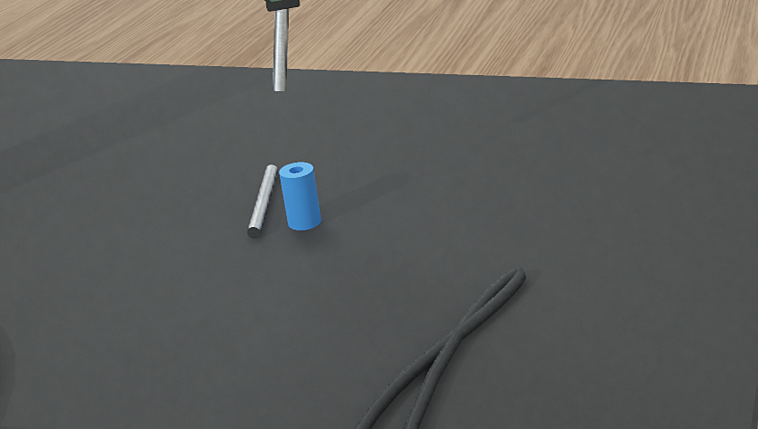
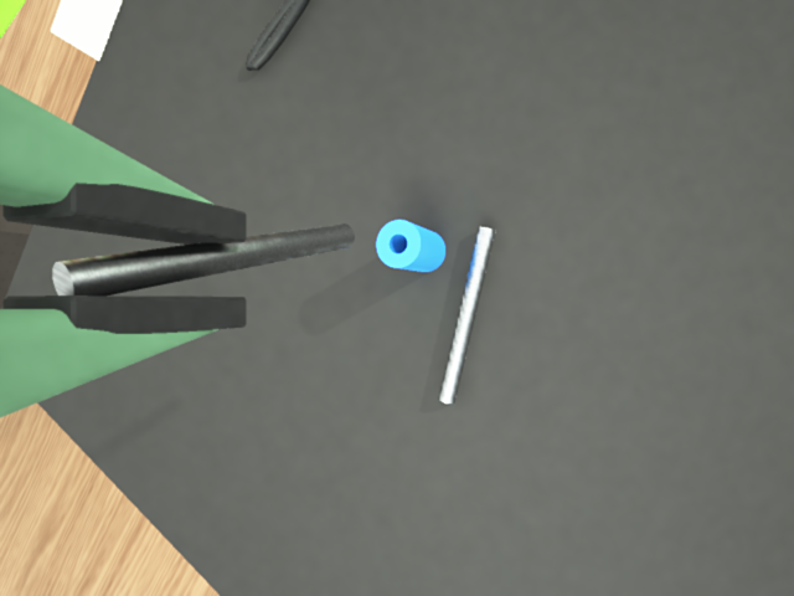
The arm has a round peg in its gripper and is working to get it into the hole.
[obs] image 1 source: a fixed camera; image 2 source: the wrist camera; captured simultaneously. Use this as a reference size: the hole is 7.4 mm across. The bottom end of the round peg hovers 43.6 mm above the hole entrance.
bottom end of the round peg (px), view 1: (279, 90)
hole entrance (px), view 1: (296, 169)
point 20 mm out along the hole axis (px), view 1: (290, 134)
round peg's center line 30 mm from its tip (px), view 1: (281, 29)
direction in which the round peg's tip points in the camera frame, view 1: [-0.05, 0.97, 0.25]
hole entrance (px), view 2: (398, 243)
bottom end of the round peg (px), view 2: (345, 236)
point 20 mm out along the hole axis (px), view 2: (375, 237)
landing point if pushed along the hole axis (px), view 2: (402, 250)
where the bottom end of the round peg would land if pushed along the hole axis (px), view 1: (292, 168)

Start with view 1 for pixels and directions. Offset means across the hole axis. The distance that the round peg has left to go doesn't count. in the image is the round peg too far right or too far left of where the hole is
too far left

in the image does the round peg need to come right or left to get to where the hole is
right

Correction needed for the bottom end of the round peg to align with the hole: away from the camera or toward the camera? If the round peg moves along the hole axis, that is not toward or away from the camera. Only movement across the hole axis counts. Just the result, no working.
toward

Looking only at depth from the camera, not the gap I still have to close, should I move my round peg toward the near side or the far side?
Toward the near side.

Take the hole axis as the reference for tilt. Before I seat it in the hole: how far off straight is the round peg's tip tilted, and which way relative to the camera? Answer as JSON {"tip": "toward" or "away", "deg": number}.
{"tip": "toward", "deg": 13}

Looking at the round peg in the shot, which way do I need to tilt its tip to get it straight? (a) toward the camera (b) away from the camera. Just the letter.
b

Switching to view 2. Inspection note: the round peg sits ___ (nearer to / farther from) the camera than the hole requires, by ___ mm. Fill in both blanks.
Nearer to, 2 mm

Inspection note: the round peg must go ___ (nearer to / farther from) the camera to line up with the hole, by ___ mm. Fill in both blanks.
Farther from, 2 mm
